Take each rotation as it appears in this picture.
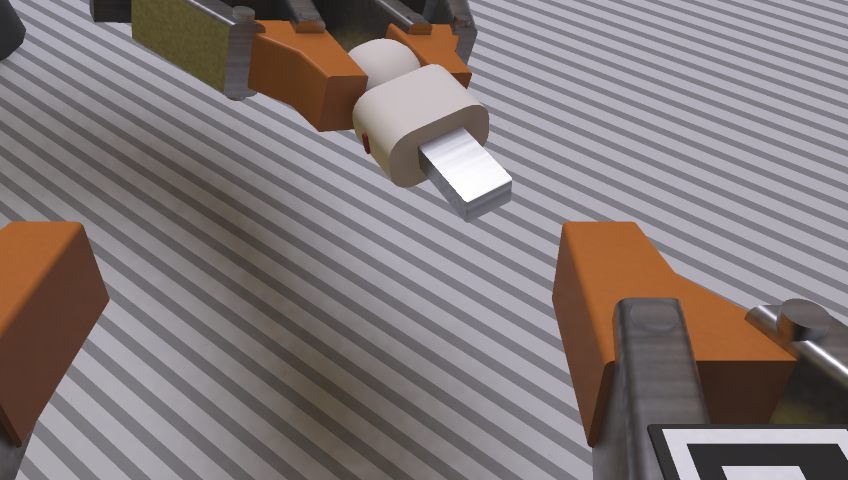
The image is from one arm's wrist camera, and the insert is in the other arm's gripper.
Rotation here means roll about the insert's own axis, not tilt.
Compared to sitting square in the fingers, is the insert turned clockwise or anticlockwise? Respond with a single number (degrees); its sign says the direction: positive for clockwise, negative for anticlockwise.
-23

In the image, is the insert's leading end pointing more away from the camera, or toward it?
toward
